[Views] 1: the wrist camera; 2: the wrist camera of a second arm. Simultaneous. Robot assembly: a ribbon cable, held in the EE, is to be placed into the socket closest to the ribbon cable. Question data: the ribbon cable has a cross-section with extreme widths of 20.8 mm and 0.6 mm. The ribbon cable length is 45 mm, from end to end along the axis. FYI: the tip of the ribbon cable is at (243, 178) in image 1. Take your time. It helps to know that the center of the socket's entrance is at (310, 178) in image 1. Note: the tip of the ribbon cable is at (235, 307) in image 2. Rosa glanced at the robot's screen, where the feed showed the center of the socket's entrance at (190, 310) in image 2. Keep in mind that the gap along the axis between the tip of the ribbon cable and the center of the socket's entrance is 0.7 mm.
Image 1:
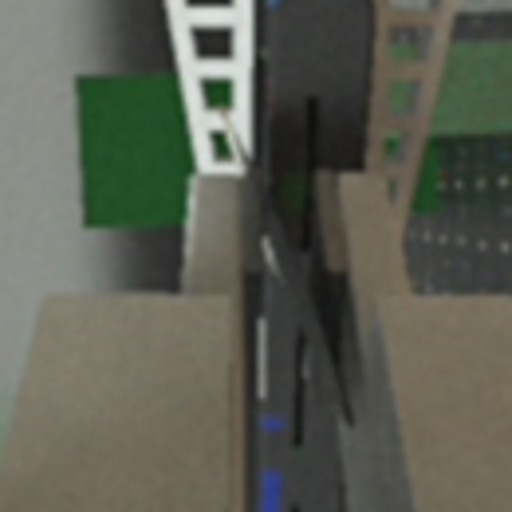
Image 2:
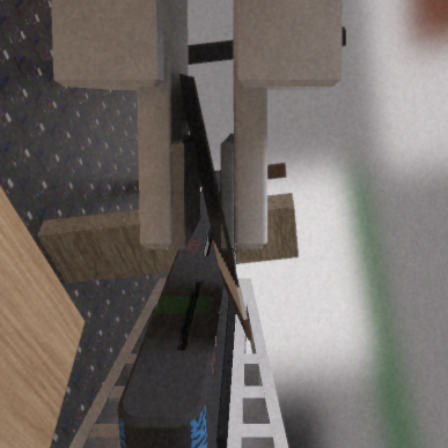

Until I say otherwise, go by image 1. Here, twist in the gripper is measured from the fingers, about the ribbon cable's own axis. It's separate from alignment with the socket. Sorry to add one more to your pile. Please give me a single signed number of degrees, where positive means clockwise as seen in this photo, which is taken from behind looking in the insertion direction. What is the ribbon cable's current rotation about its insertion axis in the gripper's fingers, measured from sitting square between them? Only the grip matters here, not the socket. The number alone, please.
-17
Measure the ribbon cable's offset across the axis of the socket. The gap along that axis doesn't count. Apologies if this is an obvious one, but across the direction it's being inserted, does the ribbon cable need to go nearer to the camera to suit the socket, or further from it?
further
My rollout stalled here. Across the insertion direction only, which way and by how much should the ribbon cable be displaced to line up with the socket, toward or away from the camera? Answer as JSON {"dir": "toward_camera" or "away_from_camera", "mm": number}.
{"dir": "away_from_camera", "mm": 1}
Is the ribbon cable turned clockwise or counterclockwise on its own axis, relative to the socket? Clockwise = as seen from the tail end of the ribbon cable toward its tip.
Counterclockwise
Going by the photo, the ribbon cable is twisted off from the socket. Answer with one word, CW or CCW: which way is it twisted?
CCW
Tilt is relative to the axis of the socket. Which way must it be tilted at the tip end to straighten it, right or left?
right
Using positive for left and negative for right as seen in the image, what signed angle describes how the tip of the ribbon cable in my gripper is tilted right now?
10°
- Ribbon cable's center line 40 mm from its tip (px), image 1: (325, 351)
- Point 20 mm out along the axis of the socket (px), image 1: (322, 251)
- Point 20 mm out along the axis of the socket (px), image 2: (186, 211)
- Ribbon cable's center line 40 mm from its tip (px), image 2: (189, 101)
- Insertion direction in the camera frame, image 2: [0.00, 0.98, 0.21]
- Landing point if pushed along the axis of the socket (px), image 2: (235, 311)
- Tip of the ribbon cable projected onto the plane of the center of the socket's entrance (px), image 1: (243, 176)
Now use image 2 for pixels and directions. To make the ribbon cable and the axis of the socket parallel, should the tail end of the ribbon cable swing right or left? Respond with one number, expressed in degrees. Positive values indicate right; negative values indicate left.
+10
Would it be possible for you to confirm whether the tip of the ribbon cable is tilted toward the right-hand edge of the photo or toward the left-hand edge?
It is tilted toward the right-hand edge.
